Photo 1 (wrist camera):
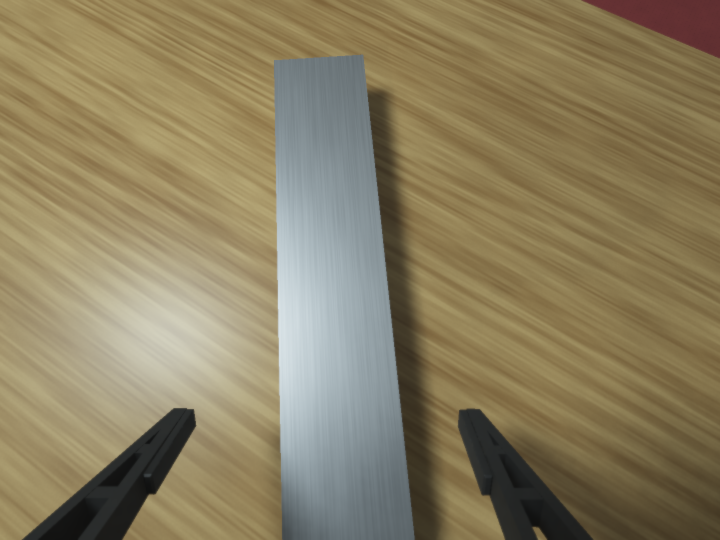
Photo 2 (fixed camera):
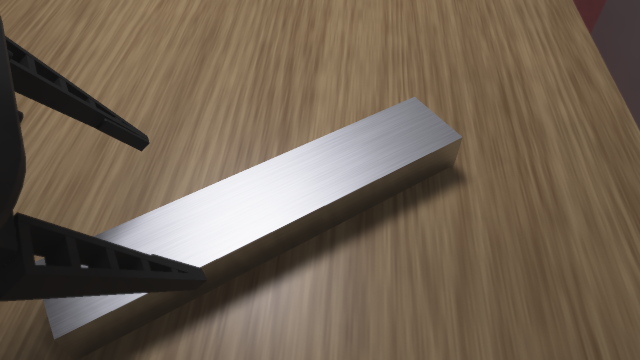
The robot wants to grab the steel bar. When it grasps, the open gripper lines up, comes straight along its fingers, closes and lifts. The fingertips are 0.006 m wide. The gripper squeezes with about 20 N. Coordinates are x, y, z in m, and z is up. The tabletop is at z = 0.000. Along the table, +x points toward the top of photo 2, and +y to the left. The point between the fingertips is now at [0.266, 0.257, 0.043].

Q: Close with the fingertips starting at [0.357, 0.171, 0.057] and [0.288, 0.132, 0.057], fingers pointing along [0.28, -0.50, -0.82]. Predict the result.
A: The fingers miss it, and close on air.
